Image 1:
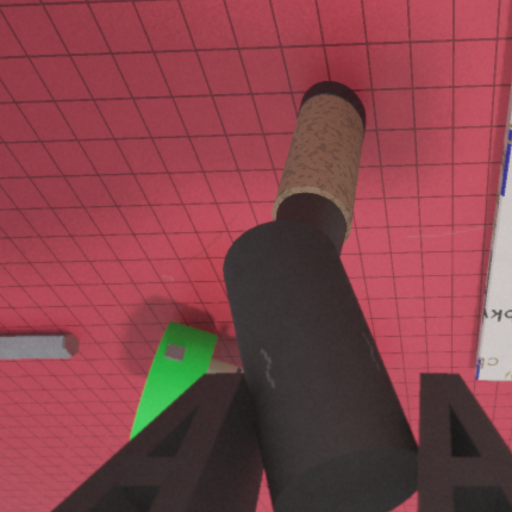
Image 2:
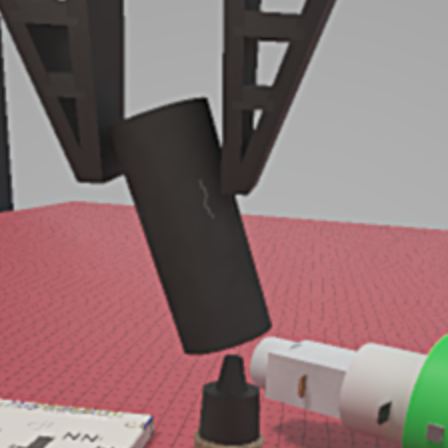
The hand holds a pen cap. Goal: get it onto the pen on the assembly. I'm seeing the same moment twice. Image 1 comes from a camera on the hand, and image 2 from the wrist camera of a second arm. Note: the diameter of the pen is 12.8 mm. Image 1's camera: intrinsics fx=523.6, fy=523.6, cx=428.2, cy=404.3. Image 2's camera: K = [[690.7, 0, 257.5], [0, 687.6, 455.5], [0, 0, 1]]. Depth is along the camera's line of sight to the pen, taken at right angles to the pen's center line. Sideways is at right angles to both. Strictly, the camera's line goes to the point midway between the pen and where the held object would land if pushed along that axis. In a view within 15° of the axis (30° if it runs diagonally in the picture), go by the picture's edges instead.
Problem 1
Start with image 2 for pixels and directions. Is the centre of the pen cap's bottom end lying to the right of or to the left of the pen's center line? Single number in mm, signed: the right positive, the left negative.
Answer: -1.1
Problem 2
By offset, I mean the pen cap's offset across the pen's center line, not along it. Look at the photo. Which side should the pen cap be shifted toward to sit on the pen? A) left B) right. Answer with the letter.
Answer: B
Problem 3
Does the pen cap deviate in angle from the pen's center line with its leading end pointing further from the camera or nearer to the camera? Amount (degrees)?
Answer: nearer, 2°
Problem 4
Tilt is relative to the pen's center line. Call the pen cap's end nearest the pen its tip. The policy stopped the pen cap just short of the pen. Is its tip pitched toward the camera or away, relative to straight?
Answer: Its tip is pitched toward the camera.
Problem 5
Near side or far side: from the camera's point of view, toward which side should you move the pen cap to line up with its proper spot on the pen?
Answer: Far side
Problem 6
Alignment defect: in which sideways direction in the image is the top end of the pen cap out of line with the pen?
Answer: Left
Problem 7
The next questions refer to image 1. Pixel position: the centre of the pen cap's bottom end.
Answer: (283, 269)
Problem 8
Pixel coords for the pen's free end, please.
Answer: (299, 285)
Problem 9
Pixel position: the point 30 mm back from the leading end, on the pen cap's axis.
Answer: (333, 430)
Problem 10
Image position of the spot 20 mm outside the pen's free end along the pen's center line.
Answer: (279, 381)
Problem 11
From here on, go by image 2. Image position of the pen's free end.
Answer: (233, 356)
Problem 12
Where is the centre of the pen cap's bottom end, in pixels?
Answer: (228, 339)
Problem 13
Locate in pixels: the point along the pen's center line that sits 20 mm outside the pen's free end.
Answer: (239, 251)
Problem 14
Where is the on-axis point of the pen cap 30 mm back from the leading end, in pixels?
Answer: (175, 168)
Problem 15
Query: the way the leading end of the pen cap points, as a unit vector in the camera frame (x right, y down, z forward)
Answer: [0.28, 0.89, 0.36]
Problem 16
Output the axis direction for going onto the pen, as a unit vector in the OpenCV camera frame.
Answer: [-0.07, 0.91, 0.40]
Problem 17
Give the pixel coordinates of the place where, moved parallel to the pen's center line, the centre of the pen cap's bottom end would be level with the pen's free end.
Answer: (227, 368)
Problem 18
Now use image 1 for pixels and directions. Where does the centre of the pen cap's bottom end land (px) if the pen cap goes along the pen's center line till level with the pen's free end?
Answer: (288, 245)
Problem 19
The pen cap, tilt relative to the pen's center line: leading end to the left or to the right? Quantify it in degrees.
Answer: left, 19°
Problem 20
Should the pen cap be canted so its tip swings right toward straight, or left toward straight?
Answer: Right
